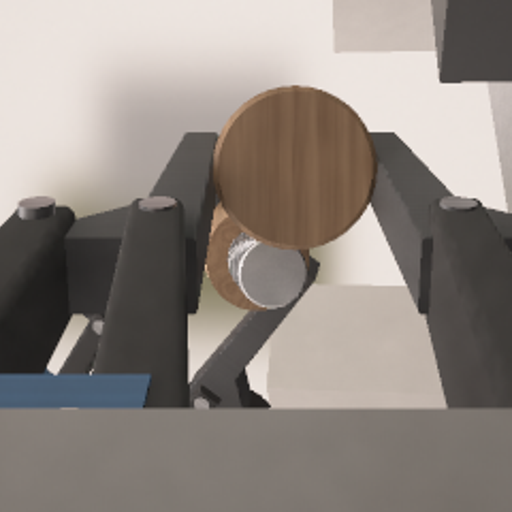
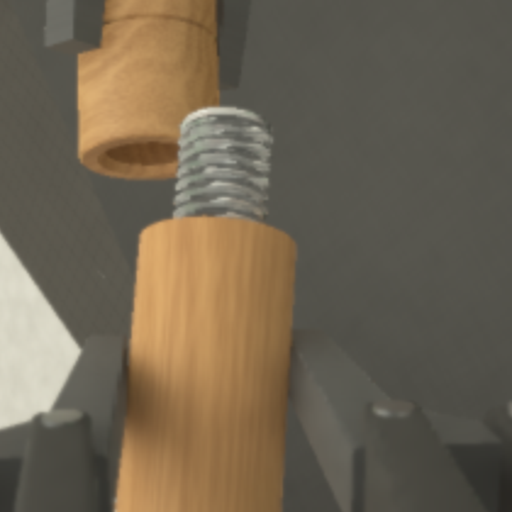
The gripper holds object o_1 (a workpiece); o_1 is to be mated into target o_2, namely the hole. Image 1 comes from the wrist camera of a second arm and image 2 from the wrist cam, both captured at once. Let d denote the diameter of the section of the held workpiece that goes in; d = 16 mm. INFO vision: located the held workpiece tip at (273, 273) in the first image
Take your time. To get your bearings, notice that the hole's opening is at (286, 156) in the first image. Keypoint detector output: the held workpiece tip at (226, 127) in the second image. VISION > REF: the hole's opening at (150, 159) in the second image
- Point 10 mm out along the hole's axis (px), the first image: (284, 154)
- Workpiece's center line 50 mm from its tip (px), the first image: (242, 242)
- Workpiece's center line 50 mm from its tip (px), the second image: (205, 419)
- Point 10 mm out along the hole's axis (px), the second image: (151, 209)
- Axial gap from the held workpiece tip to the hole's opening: 2 mm
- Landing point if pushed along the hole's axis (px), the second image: (226, 117)
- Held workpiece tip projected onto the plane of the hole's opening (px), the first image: (273, 275)
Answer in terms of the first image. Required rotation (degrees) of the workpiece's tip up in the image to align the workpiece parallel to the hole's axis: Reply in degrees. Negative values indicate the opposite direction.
-1
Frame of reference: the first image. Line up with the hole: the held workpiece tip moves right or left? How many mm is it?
Right, 3 mm
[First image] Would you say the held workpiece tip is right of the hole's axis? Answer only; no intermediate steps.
No
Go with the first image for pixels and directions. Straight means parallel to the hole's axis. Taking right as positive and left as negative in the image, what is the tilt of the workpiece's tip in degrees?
9°
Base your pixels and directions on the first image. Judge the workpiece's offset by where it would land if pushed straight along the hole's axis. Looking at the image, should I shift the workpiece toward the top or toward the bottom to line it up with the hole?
Shift it toward the top of the image.
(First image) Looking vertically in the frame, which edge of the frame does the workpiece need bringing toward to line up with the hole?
The top edge
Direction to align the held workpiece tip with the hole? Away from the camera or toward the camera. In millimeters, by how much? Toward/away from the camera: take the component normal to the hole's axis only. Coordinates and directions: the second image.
Away, 22 mm
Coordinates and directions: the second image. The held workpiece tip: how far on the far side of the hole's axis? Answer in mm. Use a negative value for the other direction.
-22
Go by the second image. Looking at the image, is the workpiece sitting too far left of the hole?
No
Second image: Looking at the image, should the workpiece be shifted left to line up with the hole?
Yes
